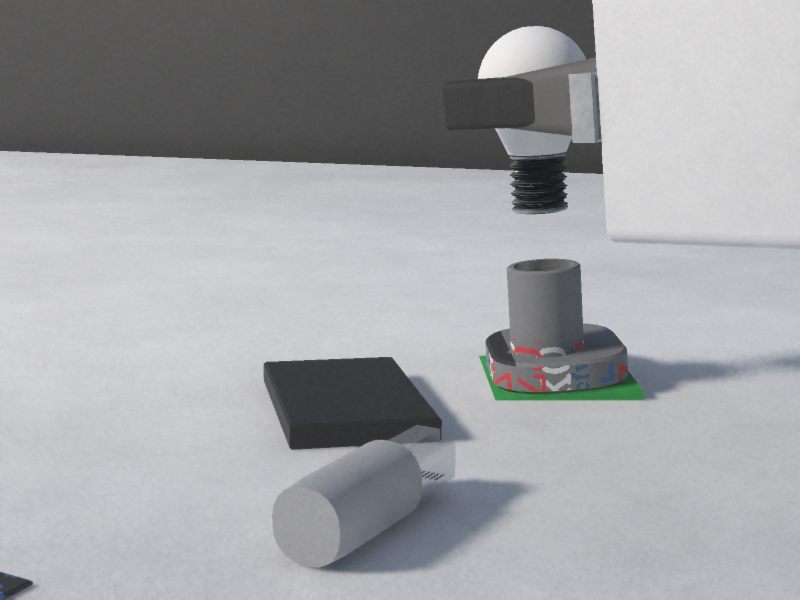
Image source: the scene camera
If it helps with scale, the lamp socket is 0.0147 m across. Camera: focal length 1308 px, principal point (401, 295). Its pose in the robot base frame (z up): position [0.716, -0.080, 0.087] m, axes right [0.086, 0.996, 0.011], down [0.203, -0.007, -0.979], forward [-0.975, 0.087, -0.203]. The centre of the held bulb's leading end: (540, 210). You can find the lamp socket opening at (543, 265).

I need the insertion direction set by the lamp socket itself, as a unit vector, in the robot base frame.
[0.00, 0.08, -1.00]
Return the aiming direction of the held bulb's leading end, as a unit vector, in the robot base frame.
[0.00, 0.08, -1.00]
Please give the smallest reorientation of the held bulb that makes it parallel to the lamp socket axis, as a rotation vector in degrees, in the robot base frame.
[0, 0, 0]
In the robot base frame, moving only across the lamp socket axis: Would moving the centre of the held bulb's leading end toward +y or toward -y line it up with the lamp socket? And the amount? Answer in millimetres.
0 mm
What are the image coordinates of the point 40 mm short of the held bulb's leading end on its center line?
(532, 42)
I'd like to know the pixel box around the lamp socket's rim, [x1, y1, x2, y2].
[513, 259, 573, 271]
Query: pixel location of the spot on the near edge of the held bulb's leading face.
(540, 214)
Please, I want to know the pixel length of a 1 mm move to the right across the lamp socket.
4.1
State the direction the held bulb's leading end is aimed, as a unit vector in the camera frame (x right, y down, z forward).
[0.07, 0.98, 0.20]
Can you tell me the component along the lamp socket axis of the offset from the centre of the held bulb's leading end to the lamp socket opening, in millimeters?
14 mm
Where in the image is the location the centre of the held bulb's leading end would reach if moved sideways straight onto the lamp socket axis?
(540, 210)
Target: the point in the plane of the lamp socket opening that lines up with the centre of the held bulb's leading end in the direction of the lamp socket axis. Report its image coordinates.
(542, 265)
